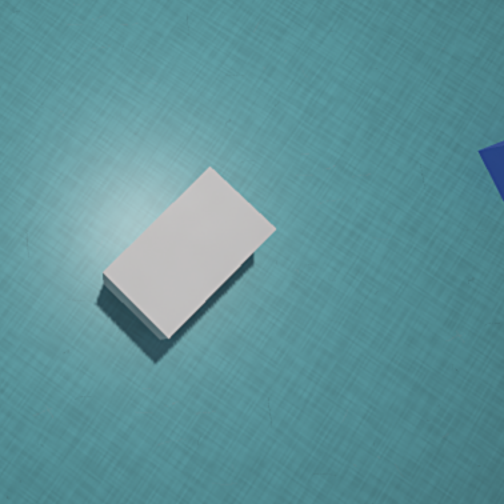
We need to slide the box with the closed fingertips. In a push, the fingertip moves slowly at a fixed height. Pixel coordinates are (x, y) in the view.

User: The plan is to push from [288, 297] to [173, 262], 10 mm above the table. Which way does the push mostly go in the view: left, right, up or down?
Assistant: left

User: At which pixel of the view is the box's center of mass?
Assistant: [183, 258]

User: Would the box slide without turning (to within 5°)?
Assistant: Yes
